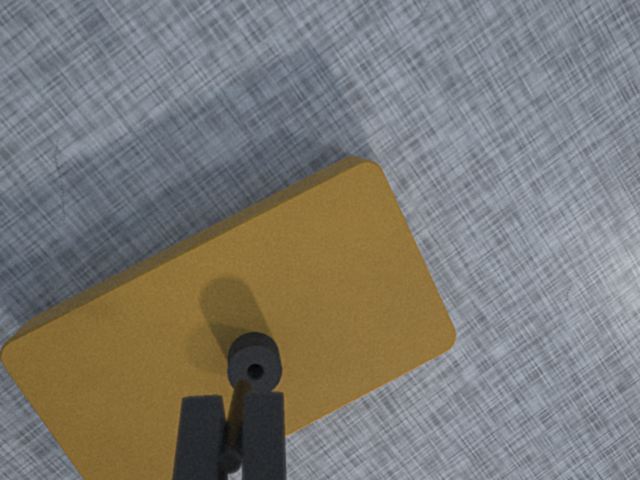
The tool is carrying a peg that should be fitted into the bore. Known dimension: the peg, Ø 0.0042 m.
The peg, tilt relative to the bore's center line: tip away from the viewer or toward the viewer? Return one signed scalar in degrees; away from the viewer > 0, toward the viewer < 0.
7.3
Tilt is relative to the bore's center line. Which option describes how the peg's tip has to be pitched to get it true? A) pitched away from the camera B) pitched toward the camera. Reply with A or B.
B
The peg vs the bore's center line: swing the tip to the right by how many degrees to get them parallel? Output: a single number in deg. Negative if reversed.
-3.8
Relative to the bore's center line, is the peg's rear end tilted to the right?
no
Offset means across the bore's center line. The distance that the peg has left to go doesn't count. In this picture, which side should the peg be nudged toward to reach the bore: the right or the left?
It should be nudged toward the right.
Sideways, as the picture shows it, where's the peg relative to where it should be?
Too far left
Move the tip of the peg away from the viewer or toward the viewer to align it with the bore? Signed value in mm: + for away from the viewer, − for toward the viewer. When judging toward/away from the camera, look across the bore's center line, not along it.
5
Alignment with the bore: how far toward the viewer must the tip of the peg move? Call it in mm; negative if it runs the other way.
-5
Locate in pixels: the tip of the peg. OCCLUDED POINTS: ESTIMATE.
x=243, y=387
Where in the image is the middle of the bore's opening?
x=255, y=371
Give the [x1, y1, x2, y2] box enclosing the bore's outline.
[246, 364, 263, 379]
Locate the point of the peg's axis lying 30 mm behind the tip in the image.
x=233, y=442
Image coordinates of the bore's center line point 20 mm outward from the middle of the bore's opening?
x=257, y=407
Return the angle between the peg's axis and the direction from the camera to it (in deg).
19.3 degrees
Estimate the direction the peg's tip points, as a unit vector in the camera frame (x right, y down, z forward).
[-0.07, -0.08, 0.99]
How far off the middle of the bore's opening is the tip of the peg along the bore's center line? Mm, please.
20 mm
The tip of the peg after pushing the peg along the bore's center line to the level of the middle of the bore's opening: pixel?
x=242, y=354
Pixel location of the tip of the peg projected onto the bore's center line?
x=257, y=406
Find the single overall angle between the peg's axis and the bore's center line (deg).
8.3 degrees
